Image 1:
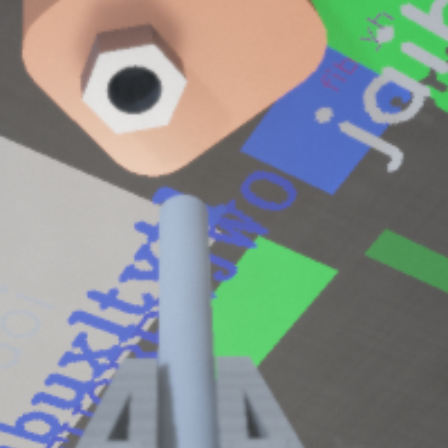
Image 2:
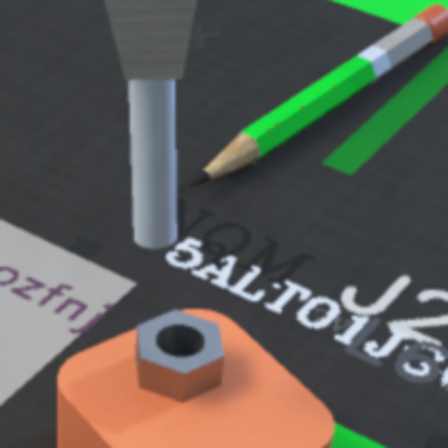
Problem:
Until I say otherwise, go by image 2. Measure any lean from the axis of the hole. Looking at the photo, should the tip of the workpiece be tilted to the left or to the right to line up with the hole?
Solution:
To the left.

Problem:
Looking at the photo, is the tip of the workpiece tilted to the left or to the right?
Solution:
To the right.

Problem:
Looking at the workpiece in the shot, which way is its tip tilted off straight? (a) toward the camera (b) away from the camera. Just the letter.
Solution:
a

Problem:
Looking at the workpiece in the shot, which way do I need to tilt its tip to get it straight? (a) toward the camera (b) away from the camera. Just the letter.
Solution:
b

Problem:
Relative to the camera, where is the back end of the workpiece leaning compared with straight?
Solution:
Away from the camera

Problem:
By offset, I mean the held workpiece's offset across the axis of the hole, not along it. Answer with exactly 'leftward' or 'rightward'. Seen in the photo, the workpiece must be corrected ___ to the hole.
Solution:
rightward

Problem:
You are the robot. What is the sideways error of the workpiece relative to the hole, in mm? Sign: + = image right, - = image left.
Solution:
-5.8 mm

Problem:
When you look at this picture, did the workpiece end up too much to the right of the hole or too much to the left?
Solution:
left

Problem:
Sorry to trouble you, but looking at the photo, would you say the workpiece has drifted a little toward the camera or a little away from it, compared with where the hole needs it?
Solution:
toward
